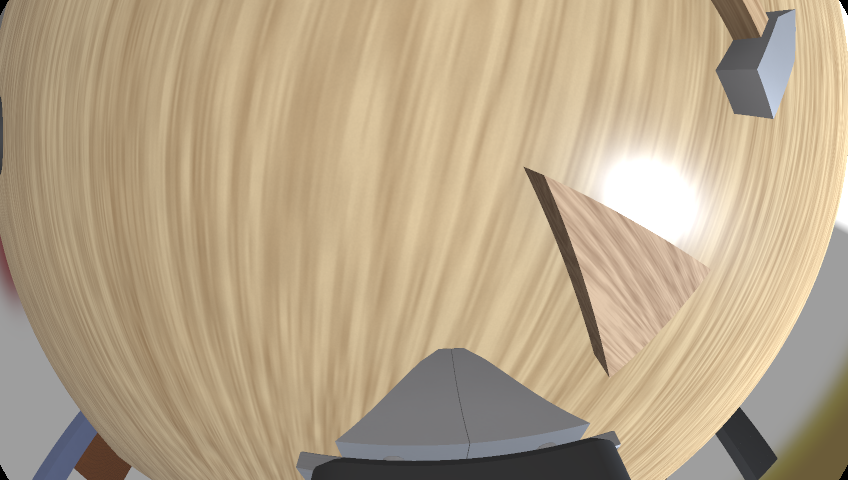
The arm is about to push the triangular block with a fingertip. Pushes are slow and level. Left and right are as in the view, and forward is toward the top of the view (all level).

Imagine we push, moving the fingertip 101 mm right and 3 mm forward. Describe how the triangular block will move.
It slides, and turns counterclockwise by about 45° (seen from above).

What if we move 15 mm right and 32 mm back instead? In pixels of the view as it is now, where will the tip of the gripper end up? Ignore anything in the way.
[479, 400]
